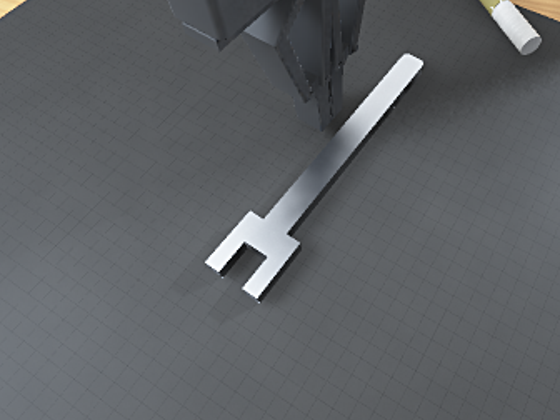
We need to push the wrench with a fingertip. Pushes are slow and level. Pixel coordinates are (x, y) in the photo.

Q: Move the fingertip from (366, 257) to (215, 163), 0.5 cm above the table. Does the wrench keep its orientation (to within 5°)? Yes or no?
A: No
